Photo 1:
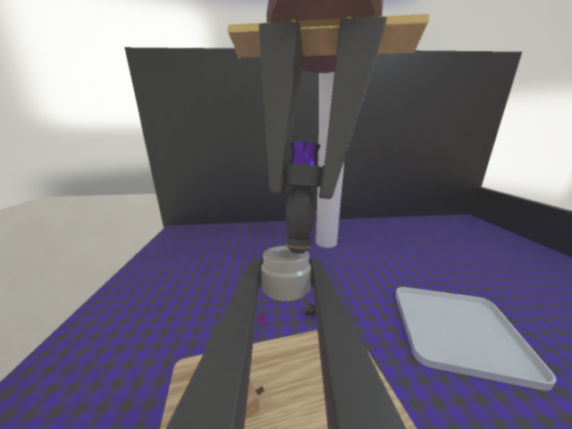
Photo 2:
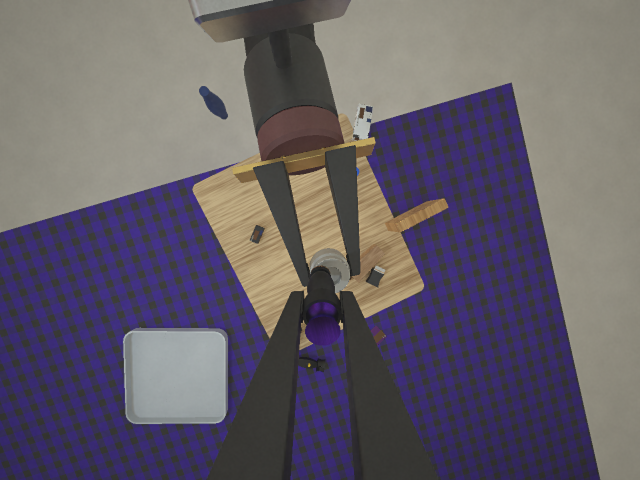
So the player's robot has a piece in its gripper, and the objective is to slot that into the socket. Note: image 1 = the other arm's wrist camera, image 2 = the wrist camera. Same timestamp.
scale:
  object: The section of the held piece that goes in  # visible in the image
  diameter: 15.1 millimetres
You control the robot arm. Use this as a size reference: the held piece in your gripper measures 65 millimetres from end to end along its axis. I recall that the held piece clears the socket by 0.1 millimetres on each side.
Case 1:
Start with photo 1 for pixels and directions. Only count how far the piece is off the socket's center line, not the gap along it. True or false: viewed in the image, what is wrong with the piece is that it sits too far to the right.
True
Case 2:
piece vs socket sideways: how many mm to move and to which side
7.5 mm, left
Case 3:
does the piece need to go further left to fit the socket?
yes
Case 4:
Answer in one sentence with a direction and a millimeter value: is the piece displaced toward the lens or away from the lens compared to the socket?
It is displaced 6.6 mm toward the lens.
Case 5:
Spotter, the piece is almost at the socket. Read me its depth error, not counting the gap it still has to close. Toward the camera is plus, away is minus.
+6.6 mm
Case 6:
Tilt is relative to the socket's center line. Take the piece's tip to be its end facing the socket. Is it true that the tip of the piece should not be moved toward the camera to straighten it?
Yes
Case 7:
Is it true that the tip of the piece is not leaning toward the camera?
No
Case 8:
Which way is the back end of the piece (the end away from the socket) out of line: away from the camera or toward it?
Away from the camera
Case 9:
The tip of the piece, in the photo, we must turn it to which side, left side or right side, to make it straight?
right
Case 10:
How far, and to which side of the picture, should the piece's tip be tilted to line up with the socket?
4° to the right
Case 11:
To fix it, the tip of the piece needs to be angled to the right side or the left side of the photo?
It needs to be angled to the right side.
